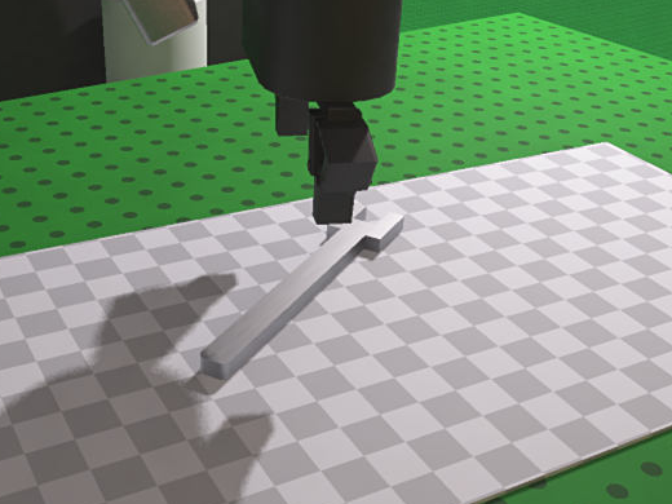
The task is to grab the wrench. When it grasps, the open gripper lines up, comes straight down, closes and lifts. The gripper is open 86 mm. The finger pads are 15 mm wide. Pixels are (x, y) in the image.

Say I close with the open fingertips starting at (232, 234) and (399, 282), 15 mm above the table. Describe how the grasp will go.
The fingers miss it, and close on air.
